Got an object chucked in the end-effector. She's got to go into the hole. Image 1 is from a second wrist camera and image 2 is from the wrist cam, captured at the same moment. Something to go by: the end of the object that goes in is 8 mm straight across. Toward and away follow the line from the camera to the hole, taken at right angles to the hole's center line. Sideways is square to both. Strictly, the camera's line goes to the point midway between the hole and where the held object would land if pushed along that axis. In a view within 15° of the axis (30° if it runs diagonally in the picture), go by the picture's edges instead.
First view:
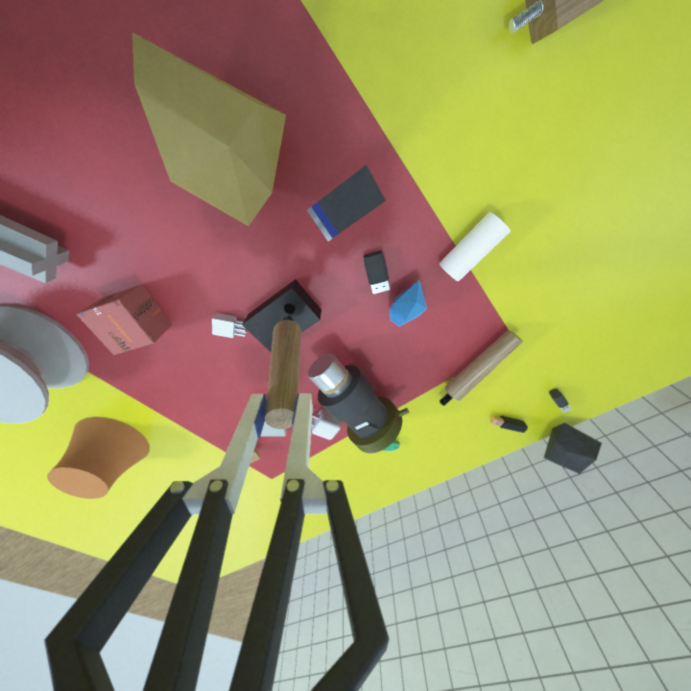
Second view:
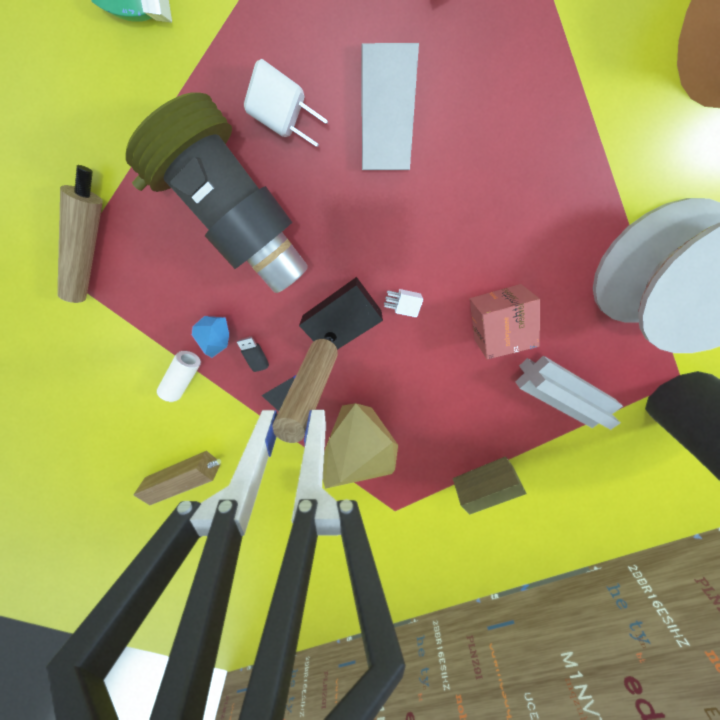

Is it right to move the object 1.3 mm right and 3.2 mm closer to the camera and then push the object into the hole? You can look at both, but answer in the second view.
Not yet. That move goes the wrong way. Swing the object's back end 7° right and 2° farther from the camera, pivoting on its tip. Move the object 1.3 mm right and 3.2 mm farther from the camera. Then guide it straight in.
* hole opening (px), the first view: (289, 309)
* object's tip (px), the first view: (288, 319)
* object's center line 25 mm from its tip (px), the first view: (287, 337)
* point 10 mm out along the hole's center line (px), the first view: (287, 314)
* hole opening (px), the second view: (330, 337)
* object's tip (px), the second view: (328, 341)
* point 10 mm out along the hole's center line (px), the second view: (329, 343)
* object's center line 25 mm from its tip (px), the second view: (321, 357)
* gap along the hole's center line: 12.1 mm
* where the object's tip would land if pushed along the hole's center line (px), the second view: (329, 333)
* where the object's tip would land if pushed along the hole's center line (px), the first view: (290, 312)
